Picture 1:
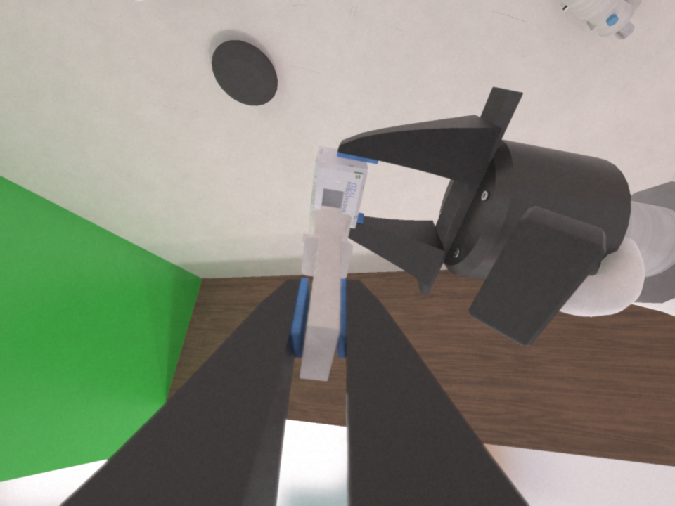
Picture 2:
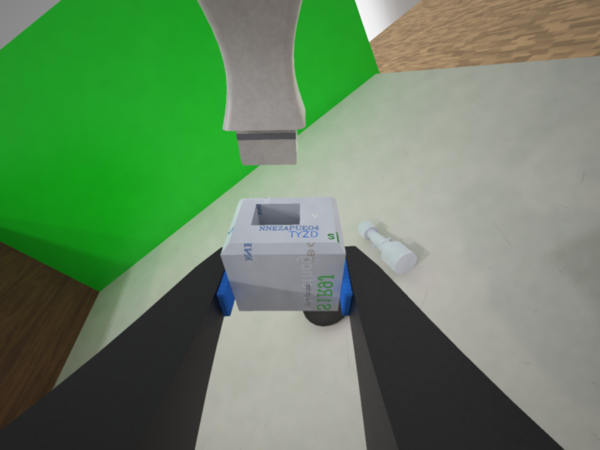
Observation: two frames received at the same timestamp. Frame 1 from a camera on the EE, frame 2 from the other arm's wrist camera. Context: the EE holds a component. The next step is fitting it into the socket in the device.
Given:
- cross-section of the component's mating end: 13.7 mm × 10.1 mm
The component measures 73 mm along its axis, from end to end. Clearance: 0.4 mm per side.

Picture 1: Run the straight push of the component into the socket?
Yes. It's lined up and straight, so guide it straight in.
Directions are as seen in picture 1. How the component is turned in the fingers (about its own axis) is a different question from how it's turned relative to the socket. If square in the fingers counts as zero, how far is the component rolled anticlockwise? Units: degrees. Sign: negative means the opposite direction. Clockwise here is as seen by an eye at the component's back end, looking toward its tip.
-10
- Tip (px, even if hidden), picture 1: (329, 219)
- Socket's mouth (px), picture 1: (332, 202)
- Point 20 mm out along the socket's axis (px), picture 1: (330, 221)
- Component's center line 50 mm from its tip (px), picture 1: (323, 292)
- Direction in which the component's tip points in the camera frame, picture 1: [0.02, -0.57, 0.82]
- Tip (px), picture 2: (271, 156)
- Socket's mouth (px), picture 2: (276, 213)
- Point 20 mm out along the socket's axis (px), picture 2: (270, 152)
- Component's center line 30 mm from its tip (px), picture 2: (255, 6)
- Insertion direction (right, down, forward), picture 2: [0.02, 0.77, 0.64]
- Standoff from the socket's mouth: 18.8 mm
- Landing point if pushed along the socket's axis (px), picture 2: (277, 213)
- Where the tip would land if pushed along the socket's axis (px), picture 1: (331, 202)
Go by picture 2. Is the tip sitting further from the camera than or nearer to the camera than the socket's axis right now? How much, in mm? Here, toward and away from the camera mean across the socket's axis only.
Further, 0.3 mm
